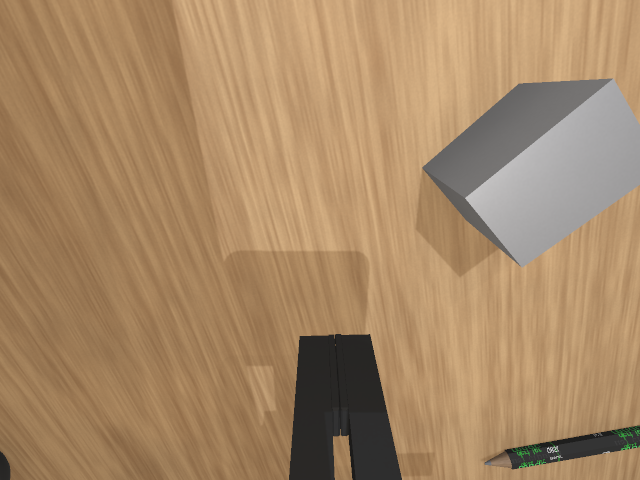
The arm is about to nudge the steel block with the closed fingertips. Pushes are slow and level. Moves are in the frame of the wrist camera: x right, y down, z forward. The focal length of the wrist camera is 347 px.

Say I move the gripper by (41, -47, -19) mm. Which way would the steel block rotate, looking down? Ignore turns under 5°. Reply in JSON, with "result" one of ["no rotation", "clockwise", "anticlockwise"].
{"result": "clockwise"}

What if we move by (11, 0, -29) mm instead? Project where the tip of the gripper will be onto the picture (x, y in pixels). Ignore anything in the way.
(384, 382)
